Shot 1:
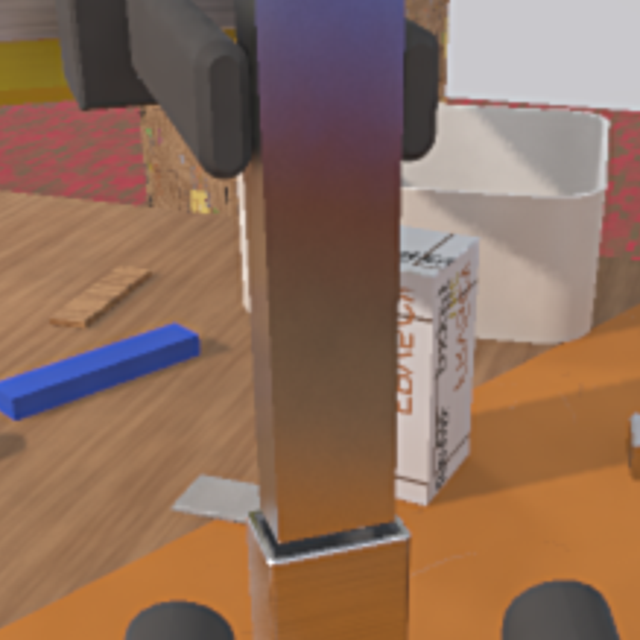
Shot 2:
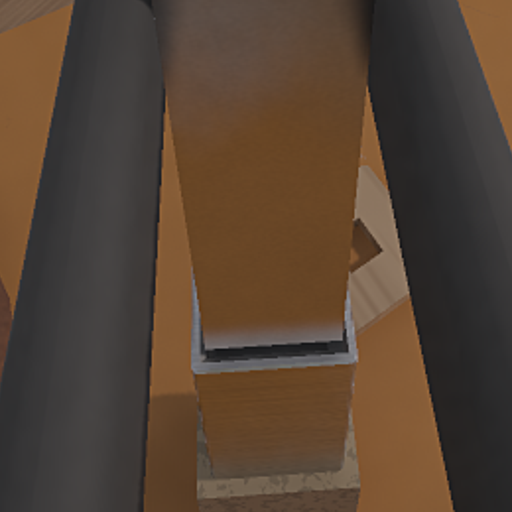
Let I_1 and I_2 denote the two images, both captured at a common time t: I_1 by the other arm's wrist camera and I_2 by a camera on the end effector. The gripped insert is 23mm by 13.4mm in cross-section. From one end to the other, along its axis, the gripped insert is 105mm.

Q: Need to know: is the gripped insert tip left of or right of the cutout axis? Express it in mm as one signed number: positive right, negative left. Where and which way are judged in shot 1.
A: 0
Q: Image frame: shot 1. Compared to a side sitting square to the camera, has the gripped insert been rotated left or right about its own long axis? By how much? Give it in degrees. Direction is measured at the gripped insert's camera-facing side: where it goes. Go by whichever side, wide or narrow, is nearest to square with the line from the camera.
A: Right, 17°
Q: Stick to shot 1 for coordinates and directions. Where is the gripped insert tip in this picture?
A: (327, 518)
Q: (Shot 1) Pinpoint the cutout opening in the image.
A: (327, 523)
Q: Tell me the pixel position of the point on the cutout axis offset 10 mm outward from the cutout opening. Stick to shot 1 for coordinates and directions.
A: (326, 478)
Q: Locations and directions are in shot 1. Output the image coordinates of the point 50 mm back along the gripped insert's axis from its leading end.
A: (322, 272)
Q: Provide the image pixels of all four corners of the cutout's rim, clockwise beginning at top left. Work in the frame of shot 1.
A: (259, 515), (372, 495), (396, 531), (278, 554)
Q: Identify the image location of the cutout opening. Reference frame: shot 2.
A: (271, 307)
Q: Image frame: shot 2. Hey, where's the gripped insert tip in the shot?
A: (271, 304)
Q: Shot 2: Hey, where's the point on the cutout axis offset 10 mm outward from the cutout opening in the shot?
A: (270, 281)
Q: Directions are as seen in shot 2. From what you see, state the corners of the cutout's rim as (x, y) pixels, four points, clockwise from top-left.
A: (205, 271), (332, 262), (342, 346), (205, 356)
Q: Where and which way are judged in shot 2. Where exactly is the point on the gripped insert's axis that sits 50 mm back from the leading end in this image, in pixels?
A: (266, 144)
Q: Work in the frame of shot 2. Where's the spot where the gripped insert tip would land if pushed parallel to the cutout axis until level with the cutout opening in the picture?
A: (271, 307)
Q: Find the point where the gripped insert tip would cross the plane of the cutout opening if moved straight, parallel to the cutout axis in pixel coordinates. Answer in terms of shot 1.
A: (327, 523)
